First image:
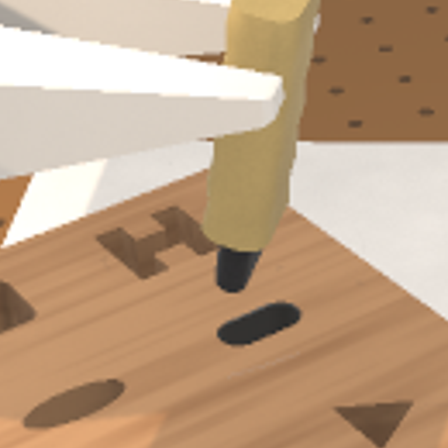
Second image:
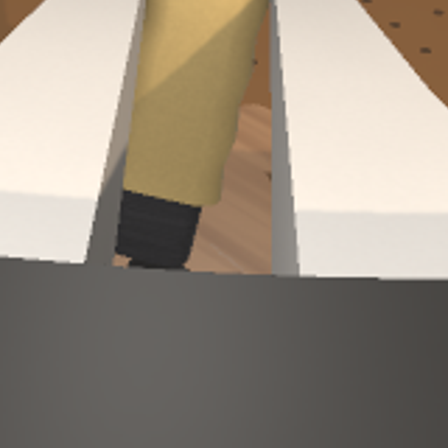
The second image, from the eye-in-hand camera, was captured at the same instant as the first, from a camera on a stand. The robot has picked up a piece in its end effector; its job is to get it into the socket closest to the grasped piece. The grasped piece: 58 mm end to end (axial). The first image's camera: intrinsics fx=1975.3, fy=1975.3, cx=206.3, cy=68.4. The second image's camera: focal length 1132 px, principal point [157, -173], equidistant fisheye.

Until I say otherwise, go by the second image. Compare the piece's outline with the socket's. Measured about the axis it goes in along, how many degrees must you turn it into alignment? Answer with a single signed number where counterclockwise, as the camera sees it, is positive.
-38 degrees
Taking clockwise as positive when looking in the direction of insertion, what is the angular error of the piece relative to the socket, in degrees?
-38°
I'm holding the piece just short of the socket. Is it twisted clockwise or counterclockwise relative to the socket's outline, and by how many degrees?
Counterclockwise, 38 degrees.
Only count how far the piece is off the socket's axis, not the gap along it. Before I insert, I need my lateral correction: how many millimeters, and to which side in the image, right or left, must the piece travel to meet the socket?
3.1 mm, right
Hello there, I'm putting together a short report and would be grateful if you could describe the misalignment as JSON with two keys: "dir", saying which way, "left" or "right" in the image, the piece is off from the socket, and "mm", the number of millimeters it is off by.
{"dir": "left", "mm": 3.1}
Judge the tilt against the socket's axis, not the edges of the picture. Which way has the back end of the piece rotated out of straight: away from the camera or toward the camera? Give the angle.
Away from the camera, 12°
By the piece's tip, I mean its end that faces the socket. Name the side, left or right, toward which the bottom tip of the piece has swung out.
left
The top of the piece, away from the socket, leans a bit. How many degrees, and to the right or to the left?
12° to the right
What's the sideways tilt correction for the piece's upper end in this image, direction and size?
Left, 12°
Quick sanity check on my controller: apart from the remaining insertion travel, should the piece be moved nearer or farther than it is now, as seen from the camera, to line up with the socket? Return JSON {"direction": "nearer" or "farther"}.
{"direction": "farther"}
